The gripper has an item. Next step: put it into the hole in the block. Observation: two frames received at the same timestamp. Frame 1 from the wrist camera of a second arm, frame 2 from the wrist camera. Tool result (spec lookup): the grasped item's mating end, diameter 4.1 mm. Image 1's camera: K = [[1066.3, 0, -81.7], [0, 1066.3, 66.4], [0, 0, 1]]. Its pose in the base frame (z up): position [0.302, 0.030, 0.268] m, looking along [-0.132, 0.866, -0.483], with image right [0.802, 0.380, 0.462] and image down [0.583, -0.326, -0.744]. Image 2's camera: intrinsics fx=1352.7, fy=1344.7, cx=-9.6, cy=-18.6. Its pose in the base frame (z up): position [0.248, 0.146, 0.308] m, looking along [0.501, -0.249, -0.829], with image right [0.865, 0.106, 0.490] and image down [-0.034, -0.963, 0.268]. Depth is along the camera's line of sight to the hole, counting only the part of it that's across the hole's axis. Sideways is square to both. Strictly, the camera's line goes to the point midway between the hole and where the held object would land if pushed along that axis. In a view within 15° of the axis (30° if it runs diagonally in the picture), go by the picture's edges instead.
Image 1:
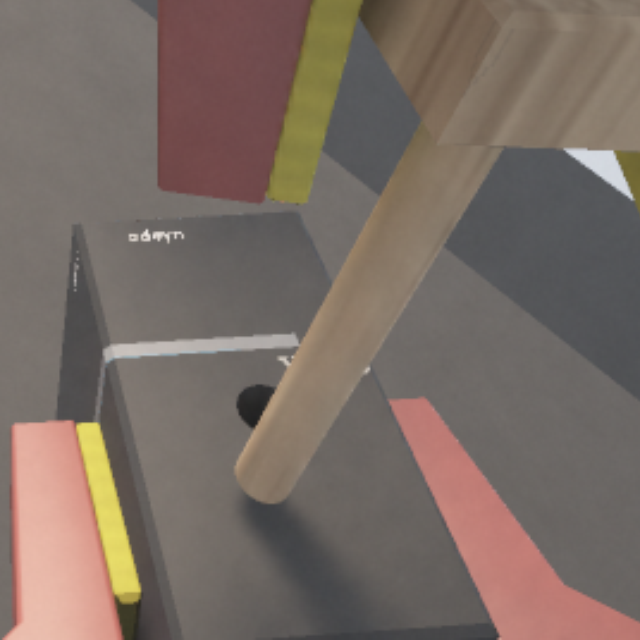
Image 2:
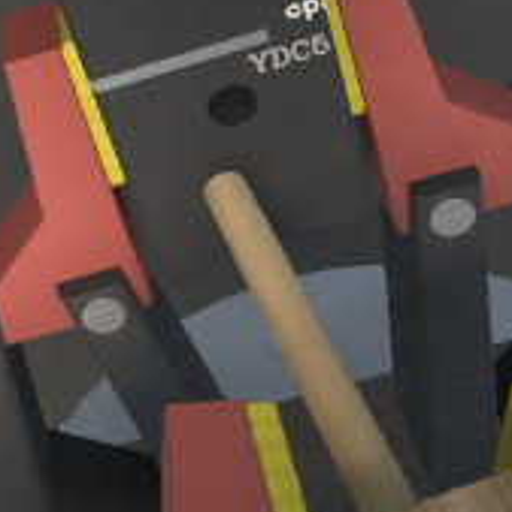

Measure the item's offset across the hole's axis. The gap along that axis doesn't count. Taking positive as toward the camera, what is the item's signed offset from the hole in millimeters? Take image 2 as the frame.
-7.3 mm
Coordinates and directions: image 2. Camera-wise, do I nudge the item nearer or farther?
nearer
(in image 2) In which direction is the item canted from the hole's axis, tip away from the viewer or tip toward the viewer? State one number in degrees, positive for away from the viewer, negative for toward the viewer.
-2
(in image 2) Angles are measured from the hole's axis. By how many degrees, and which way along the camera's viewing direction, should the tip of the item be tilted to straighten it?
2° away from the camera
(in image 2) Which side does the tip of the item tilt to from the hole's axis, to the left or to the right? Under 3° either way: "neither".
left
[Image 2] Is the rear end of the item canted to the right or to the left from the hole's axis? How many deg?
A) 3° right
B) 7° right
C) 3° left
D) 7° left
B
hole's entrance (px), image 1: (266, 409)
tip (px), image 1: (261, 479)
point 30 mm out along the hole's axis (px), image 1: (348, 128)
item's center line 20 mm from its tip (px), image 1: (359, 311)
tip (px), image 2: (224, 187)
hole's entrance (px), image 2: (233, 105)
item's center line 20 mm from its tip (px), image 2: (304, 343)
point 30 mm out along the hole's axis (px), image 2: (316, 348)
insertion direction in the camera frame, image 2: [-0.05, -0.52, 0.86]
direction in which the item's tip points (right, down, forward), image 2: [-0.18, -0.51, 0.84]
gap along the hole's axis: 2.2 mm
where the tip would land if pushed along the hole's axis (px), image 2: (219, 172)
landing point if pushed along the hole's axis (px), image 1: (257, 495)
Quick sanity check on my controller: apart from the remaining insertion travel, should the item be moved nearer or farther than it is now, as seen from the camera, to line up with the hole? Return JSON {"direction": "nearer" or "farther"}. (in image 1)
{"direction": "farther"}
